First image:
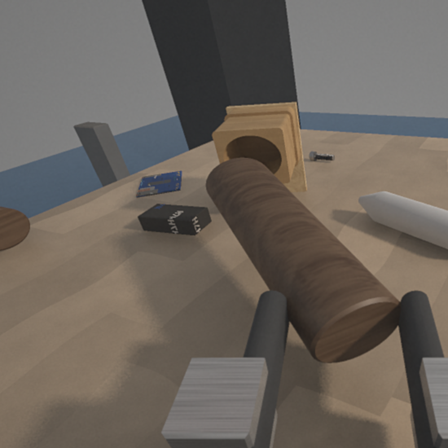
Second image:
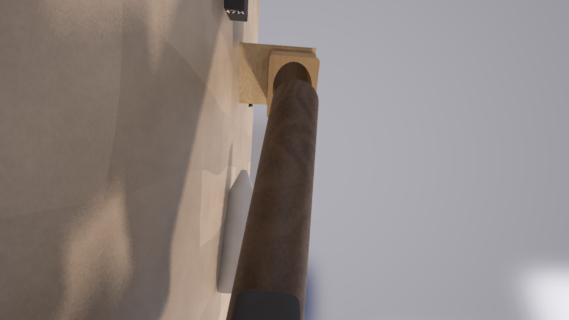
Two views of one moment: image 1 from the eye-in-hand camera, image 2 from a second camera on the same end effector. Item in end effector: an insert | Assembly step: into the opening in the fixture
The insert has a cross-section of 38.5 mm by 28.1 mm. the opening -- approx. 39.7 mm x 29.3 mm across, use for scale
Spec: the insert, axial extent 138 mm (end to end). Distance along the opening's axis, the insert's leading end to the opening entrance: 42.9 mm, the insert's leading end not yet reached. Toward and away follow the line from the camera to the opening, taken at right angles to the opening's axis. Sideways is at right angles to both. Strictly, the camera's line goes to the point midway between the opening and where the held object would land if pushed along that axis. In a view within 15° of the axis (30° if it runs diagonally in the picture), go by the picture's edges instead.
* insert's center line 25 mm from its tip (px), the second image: (290, 135)
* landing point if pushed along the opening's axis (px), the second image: (292, 89)
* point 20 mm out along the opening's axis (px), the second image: (293, 95)
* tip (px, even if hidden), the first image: (238, 181)
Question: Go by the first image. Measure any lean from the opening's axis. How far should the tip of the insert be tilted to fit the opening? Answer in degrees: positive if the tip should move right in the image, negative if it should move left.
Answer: +25°
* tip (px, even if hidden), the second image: (295, 104)
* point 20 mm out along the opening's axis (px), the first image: (246, 168)
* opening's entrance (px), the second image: (292, 89)
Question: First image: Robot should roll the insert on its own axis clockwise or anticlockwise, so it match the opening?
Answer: anticlockwise
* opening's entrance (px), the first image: (252, 158)
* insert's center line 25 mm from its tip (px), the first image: (252, 199)
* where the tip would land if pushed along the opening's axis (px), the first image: (252, 158)
